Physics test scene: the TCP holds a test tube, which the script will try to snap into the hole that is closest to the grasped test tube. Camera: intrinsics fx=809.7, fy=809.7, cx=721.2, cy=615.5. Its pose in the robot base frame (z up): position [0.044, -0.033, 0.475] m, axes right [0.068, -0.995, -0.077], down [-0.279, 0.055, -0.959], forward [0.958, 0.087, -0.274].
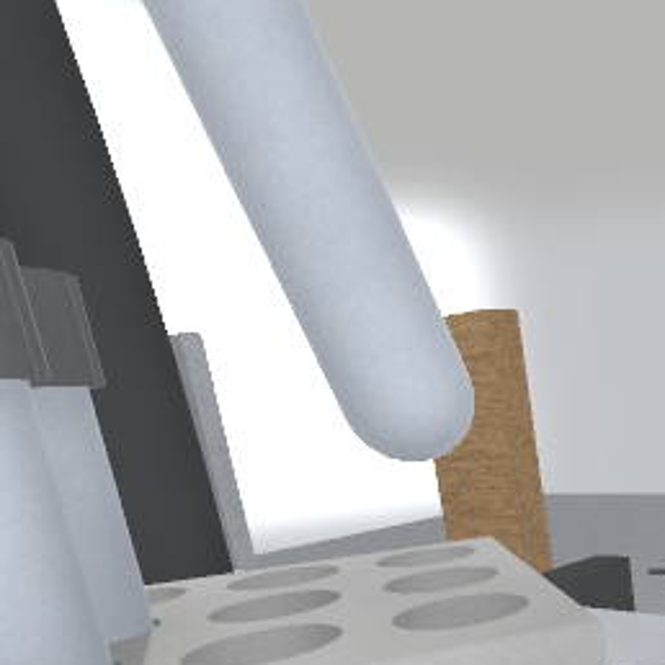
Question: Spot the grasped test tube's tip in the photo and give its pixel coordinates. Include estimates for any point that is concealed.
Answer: (436, 457)

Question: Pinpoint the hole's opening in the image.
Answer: (462, 610)

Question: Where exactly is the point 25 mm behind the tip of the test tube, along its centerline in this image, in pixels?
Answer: (348, 268)

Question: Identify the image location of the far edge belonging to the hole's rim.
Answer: (459, 596)

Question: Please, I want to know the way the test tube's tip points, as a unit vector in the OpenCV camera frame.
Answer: [0.36, 0.90, 0.24]

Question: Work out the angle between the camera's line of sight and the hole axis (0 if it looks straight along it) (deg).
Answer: 77

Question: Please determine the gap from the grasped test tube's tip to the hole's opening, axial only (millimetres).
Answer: 20.7

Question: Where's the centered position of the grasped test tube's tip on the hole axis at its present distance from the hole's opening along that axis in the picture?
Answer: (435, 458)

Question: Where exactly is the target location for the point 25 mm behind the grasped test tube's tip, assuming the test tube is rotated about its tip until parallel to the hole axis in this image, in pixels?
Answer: (401, 254)

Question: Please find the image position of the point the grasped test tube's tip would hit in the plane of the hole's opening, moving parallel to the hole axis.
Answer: (461, 606)

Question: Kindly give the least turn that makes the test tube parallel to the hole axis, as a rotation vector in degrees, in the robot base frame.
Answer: [17, 0, 0]

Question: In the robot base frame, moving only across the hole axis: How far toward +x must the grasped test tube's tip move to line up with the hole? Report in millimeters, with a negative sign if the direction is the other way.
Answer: -2.3

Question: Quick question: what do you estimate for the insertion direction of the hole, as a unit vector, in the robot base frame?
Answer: [0.00, 0.00, -1.00]

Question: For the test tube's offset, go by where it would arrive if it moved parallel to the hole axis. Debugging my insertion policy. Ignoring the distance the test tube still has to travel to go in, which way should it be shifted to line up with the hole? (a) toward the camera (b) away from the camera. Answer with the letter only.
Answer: a

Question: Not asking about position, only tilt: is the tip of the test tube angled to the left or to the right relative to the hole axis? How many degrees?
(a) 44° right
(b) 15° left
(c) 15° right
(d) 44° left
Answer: c

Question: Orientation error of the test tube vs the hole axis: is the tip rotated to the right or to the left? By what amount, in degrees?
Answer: 15° right

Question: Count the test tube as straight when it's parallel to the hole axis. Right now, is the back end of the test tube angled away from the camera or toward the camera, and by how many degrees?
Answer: Away from the camera, 7 degrees
